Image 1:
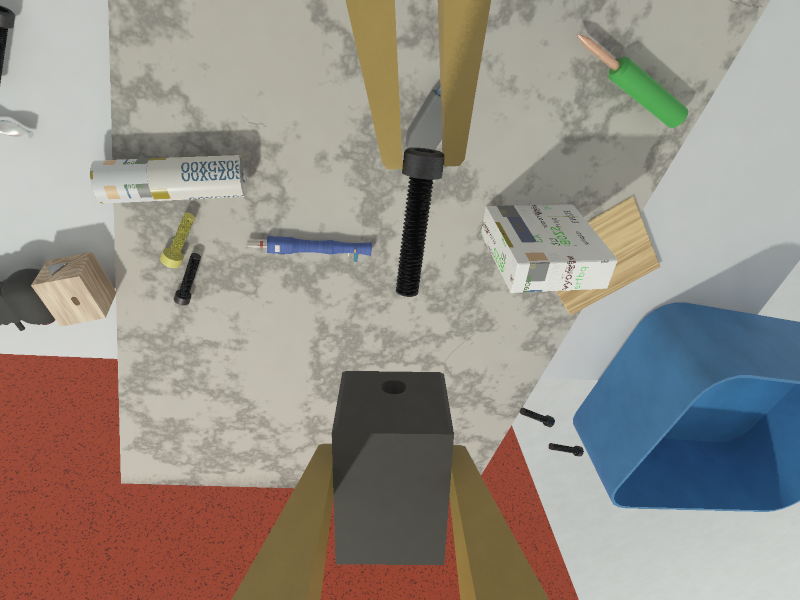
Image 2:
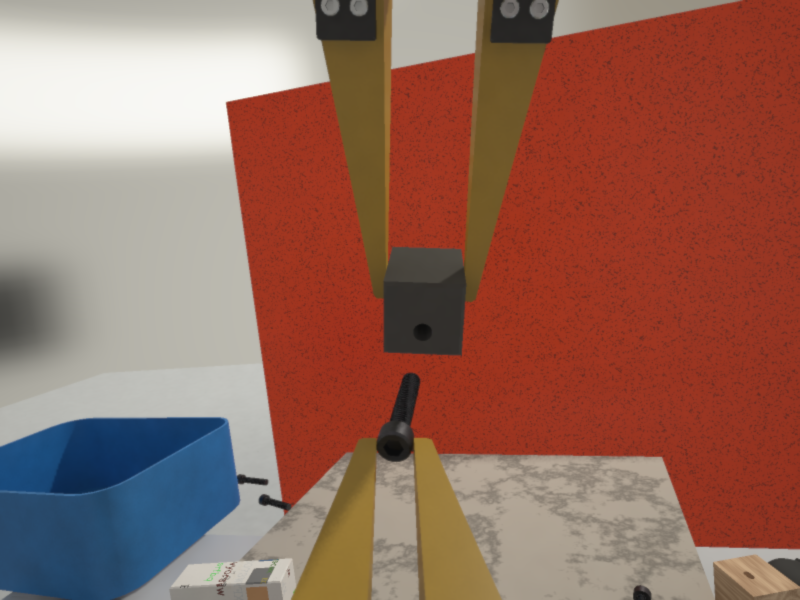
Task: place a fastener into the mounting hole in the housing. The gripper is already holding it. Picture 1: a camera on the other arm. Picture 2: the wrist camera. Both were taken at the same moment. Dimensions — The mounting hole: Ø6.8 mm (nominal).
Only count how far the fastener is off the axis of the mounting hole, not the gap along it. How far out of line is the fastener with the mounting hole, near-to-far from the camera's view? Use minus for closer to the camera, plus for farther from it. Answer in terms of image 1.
+4.9 mm
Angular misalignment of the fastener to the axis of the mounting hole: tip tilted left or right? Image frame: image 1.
left
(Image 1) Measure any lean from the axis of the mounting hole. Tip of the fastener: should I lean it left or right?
Right.
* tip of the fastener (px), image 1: [406, 292]
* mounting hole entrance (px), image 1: [393, 387]
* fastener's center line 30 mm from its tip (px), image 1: [422, 173]
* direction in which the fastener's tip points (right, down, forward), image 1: [-0.12, 0.91, 0.40]
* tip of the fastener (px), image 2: [411, 380]
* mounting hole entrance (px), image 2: [422, 332]
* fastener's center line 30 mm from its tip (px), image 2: [396, 436]
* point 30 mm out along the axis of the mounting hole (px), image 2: [420, 375]
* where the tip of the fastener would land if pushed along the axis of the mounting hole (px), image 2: [414, 344]
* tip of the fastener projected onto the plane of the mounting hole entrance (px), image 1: [404, 377]
